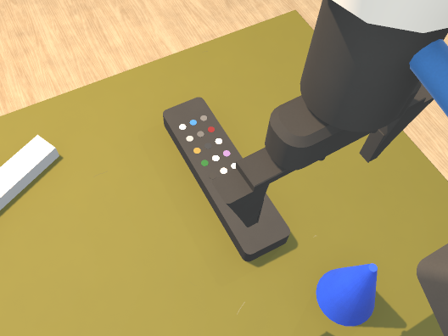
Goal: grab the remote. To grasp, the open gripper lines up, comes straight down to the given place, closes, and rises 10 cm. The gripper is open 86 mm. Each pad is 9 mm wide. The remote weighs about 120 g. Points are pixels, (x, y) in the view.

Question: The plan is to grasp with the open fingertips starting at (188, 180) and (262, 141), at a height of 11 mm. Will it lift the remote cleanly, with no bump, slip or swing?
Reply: Yes.
